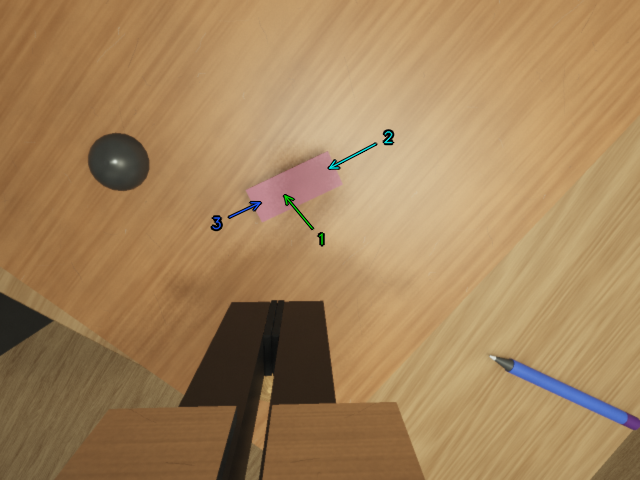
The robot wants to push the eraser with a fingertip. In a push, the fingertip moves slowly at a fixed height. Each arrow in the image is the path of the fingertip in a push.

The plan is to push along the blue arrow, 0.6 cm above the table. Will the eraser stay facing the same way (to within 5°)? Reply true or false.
true
